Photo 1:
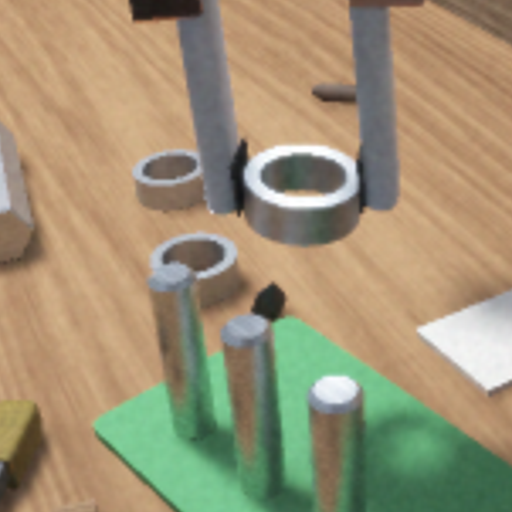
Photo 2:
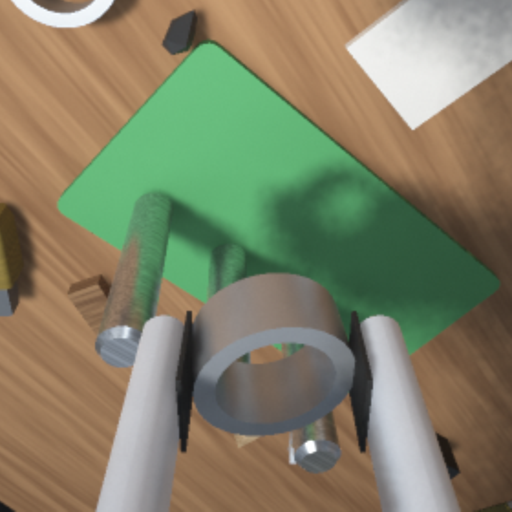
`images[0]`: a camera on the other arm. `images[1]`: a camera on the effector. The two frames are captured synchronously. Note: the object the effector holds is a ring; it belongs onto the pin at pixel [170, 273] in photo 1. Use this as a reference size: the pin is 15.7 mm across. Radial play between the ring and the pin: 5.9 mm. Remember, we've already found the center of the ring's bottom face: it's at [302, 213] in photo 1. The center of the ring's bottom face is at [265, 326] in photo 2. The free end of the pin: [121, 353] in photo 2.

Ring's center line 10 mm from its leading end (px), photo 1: [303, 187]
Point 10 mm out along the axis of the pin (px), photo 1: [166, 246]
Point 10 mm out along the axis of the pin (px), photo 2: [113, 387]
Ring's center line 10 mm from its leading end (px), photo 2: [272, 364]
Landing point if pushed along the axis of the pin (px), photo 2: [263, 293]
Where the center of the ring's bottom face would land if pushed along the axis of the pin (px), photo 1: [304, 242]
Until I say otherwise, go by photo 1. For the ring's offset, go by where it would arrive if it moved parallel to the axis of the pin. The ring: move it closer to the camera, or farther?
Closer
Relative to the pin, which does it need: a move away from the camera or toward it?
toward
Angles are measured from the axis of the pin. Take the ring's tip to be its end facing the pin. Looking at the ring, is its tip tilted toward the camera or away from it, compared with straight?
away
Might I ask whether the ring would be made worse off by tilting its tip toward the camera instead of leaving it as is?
No
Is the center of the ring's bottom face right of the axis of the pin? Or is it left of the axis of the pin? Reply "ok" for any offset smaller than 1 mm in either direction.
Right
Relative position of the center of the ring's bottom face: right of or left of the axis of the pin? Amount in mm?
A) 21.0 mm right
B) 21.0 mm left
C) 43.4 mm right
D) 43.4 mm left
C
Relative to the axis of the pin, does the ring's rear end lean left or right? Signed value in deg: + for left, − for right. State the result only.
-4
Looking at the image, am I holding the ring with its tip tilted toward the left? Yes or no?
Yes
